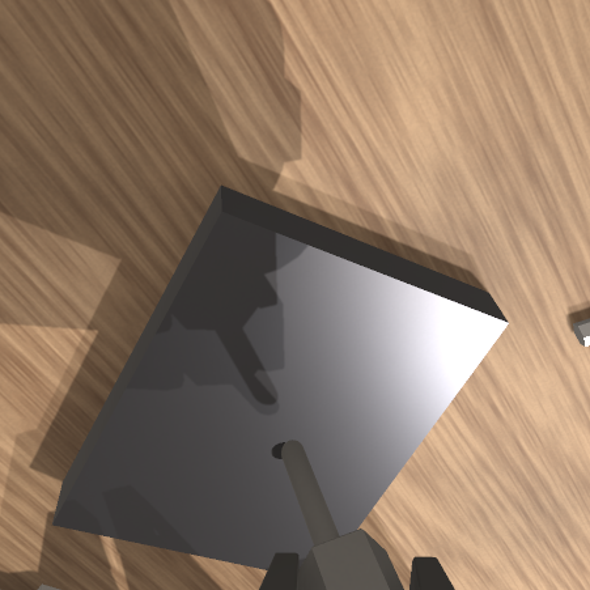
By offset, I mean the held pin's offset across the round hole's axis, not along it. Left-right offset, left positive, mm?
-1.8 mm
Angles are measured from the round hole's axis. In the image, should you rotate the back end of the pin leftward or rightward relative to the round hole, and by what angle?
Leftward, 11°
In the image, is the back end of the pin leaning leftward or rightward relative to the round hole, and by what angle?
Rightward, 11°
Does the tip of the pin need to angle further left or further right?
Further right
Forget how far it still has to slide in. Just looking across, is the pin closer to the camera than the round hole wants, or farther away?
closer
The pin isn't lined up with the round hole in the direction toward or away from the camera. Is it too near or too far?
Too near
